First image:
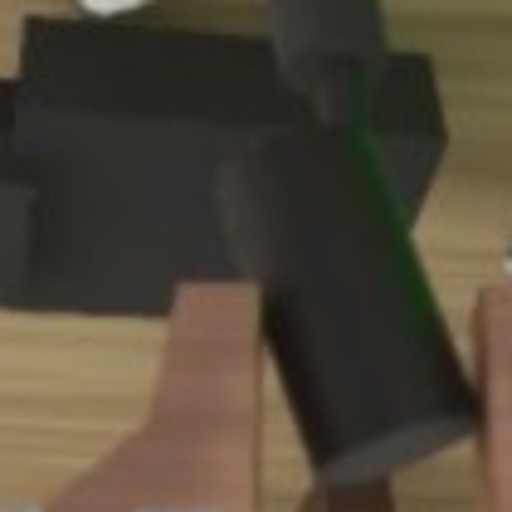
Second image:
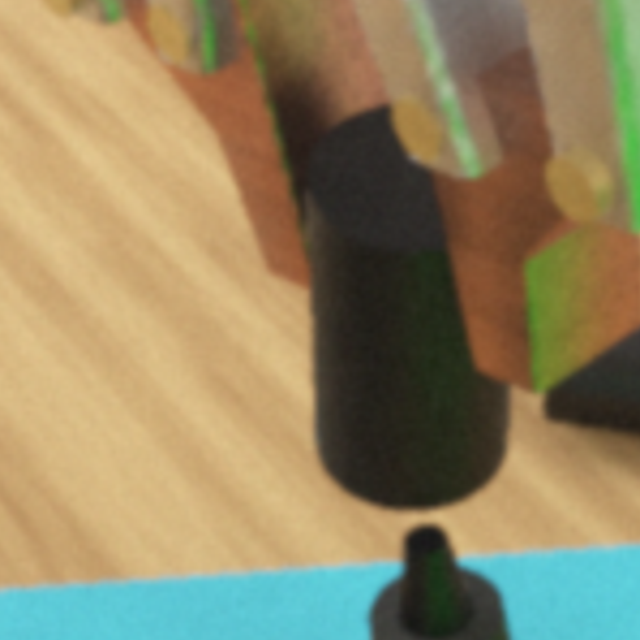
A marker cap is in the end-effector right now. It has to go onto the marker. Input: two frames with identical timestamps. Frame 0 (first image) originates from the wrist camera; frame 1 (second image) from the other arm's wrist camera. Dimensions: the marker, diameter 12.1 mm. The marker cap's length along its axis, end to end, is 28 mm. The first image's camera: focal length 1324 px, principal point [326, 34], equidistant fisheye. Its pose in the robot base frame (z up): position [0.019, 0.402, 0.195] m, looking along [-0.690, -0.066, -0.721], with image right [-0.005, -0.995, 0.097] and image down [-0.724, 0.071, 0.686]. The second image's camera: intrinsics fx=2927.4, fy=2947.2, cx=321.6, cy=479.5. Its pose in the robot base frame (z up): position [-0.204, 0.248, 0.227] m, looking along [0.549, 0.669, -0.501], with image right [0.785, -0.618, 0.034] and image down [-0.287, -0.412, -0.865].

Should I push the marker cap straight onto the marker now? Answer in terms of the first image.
Not yet. Swing the marker cap's back end 10 deg left, pivoting on its leading end. Move the marker cap 5.6 mm right and 4.8 mm to the far side. Then push it straight on.

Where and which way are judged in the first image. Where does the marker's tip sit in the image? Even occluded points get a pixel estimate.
[349, 140]

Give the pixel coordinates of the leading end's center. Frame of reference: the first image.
[293, 164]

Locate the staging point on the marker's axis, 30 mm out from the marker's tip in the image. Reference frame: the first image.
[405, 443]

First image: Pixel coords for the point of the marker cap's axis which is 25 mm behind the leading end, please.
[387, 416]

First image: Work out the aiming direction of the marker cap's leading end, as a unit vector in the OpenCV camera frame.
[-0.32, -0.81, 0.49]

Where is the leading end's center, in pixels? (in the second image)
[411, 439]

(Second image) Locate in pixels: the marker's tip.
[425, 538]

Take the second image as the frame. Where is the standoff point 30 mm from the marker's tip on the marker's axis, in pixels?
[380, 227]

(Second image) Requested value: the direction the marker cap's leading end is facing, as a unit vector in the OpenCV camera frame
[0.02, 0.65, 0.76]

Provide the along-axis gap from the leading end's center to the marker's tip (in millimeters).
3.8 mm

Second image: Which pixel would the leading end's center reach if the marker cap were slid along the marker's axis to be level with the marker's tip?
[416, 475]

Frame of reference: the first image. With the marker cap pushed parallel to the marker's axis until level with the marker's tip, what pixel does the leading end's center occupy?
[287, 128]

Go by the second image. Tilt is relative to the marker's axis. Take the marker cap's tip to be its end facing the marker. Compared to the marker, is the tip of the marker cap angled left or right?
Left.

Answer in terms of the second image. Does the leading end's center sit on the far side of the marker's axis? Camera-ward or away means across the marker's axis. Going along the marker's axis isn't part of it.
yes

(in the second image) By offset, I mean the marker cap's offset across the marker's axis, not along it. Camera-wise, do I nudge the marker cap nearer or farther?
nearer
